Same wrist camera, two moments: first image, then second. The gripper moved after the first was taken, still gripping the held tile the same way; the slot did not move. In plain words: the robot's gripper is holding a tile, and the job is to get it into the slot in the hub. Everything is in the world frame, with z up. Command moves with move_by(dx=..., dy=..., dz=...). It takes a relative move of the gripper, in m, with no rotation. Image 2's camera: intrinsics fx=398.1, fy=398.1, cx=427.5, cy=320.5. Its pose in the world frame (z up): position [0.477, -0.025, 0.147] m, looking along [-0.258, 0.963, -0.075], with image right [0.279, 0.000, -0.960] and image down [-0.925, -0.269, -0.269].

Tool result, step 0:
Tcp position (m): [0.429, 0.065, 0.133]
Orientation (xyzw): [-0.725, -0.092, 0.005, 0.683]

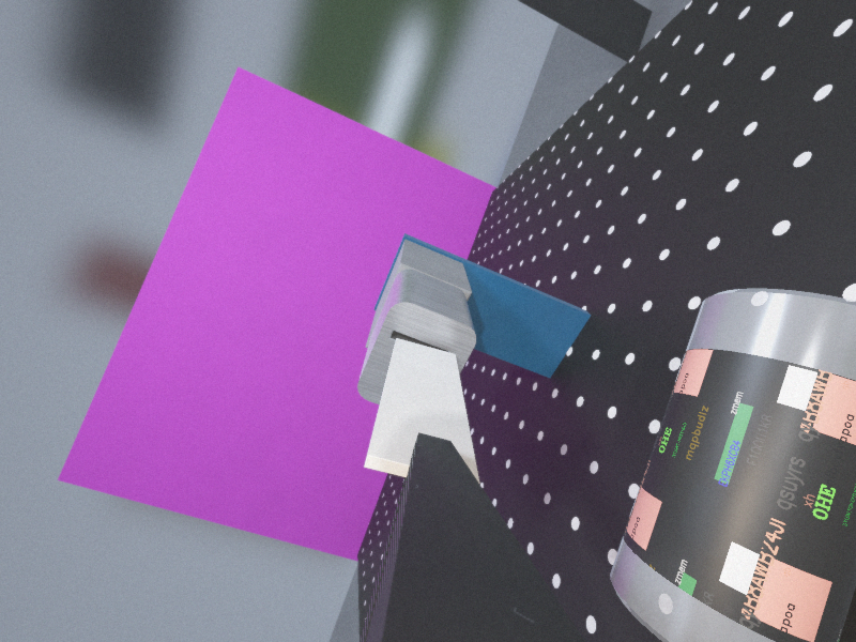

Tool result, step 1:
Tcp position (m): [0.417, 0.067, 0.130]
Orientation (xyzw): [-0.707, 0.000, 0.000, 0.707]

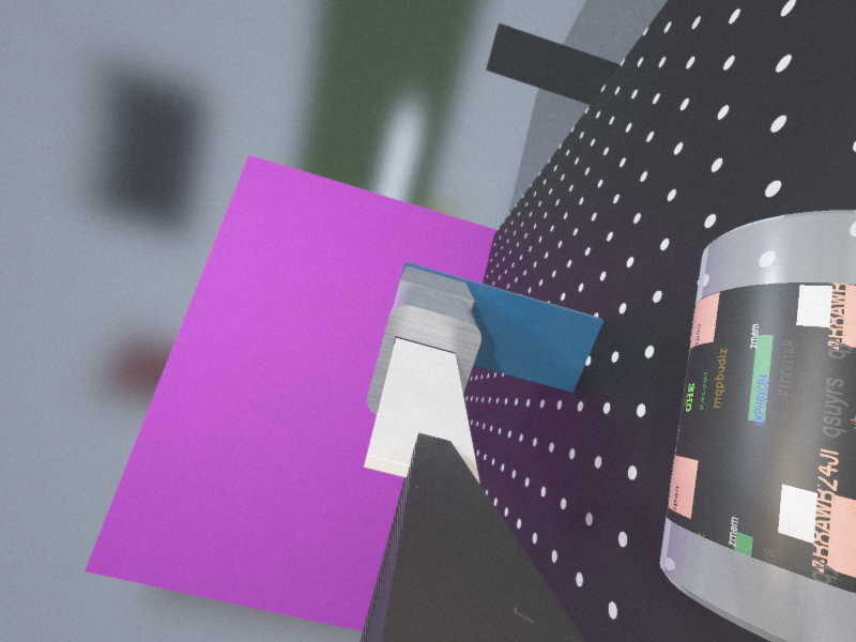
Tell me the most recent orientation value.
[-0.707, 0.000, 0.000, 0.707]
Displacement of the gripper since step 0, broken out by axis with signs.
[-0.012, 0.002, -0.003]
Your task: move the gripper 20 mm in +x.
move_by(dx=0.020, dy=0.000, dz=0.000)
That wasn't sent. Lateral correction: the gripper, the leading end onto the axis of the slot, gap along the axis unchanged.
move_by(dx=0.000, dy=0.000, dz=0.000)
